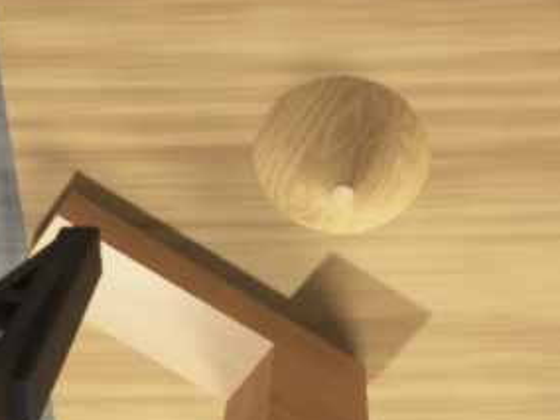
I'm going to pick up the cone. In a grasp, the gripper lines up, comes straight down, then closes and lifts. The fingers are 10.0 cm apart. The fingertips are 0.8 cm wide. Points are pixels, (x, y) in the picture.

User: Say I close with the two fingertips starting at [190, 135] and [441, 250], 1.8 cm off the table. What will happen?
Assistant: It slips out of the fingers as they lift.
